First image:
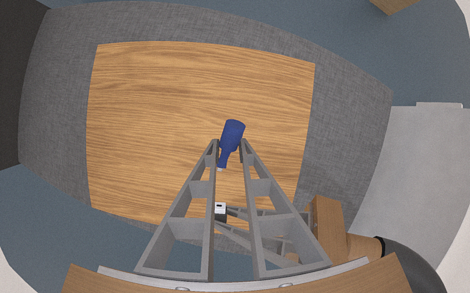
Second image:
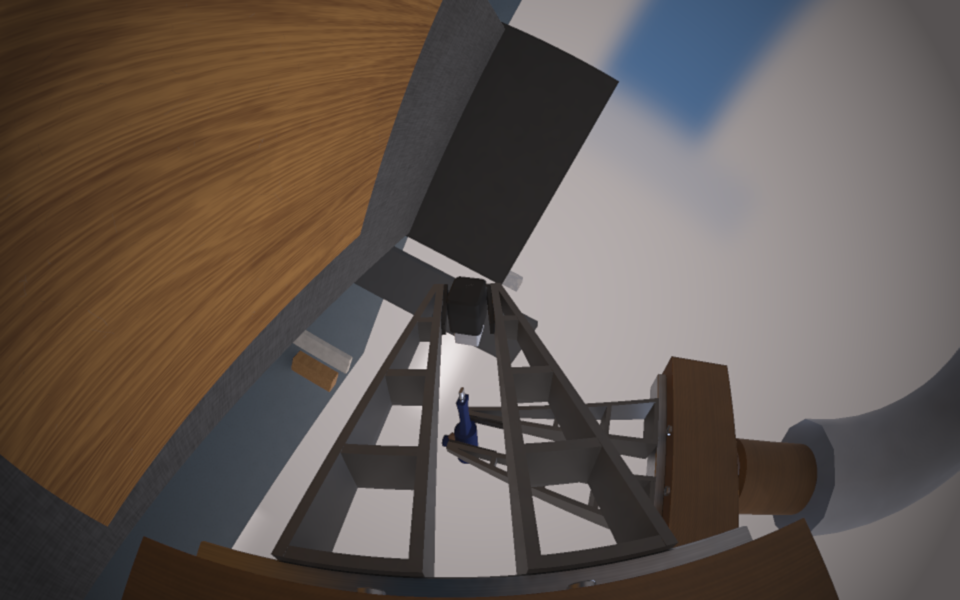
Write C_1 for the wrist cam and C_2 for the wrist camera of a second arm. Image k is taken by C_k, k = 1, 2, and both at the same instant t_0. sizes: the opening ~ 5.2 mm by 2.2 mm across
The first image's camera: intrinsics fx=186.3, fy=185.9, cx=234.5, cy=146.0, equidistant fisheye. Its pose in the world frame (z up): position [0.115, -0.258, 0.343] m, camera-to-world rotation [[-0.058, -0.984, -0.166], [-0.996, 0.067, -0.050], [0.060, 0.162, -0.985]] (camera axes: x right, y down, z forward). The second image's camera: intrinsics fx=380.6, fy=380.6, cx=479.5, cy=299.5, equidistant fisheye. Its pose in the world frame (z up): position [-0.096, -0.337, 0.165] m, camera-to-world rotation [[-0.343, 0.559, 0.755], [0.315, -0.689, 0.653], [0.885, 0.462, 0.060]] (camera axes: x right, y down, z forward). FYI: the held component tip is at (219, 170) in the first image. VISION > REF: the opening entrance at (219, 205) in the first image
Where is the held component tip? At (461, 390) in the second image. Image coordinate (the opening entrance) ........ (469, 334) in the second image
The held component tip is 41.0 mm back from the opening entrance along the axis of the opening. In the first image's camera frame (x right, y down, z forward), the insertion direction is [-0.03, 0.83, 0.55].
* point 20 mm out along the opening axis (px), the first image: (218, 192)
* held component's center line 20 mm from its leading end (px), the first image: (225, 153)
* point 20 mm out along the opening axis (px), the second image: (472, 364)
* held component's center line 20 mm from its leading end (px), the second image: (464, 419)
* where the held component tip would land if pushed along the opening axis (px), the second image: (454, 332)
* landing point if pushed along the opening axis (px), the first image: (220, 200)
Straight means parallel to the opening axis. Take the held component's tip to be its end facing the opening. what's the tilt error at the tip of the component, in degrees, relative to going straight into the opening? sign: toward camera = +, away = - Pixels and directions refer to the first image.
-6°
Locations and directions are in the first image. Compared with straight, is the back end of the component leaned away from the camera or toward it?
Toward the camera
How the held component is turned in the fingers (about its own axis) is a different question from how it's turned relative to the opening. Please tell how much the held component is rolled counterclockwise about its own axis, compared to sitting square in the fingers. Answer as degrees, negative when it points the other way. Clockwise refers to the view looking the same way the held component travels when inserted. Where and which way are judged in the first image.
-2
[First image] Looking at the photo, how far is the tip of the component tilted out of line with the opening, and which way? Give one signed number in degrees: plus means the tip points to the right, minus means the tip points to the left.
-14°
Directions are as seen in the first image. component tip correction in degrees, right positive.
14
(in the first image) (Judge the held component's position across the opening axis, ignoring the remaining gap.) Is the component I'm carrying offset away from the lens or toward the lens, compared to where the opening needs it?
It's offset away from the lens.
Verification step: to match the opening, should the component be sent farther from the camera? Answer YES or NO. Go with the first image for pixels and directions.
NO
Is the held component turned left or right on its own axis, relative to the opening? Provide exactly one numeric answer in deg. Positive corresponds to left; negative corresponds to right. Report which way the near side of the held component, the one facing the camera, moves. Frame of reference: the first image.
-3
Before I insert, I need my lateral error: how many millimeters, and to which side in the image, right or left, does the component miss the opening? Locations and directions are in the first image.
1 mm, right
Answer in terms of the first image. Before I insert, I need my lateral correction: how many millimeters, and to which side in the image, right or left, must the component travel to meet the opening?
1 mm, left
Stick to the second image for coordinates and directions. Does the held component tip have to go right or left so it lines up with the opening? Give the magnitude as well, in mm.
6 mm right
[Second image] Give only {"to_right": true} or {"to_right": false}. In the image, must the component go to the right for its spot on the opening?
{"to_right": true}
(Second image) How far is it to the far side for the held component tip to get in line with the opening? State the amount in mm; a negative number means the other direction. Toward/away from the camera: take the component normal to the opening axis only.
-2
